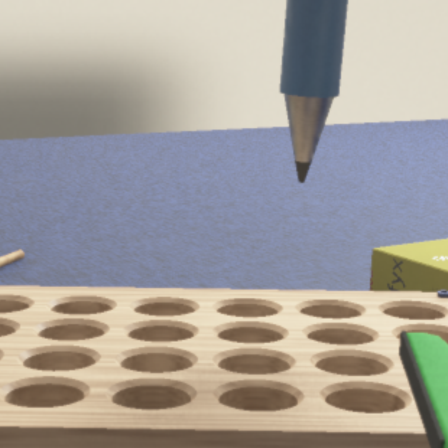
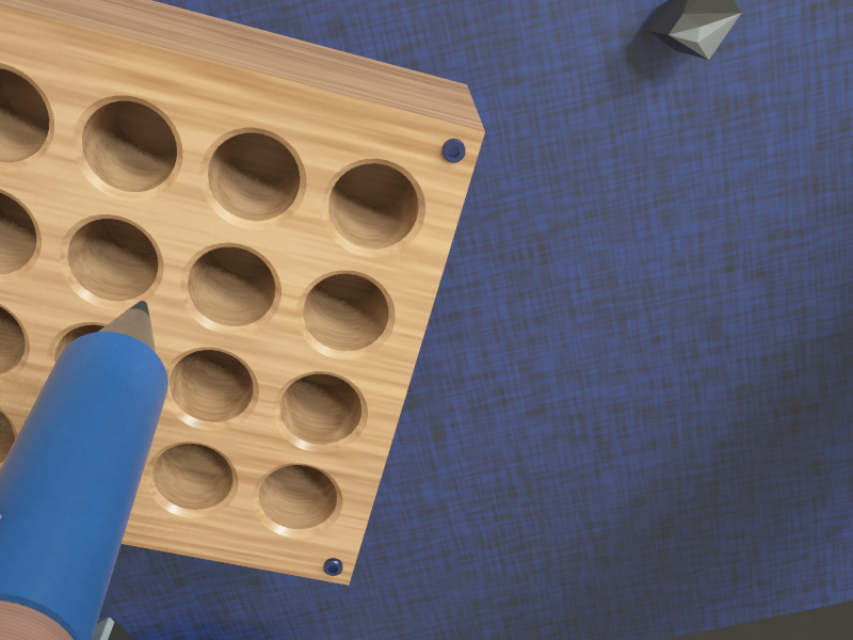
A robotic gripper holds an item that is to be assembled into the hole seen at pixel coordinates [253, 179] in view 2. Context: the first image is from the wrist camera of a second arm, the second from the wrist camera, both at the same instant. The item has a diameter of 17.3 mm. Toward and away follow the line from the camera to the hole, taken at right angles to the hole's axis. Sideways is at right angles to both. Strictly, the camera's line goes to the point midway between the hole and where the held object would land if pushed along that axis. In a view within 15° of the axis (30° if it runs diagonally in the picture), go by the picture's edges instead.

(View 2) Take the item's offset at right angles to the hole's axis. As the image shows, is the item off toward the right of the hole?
No

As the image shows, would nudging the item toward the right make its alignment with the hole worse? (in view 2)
No

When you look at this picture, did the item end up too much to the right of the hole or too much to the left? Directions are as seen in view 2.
left

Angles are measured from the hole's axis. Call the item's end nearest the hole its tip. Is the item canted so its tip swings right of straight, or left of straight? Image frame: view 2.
Left

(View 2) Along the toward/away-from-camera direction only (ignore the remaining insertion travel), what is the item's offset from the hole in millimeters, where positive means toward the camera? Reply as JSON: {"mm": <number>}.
{"mm": -16}
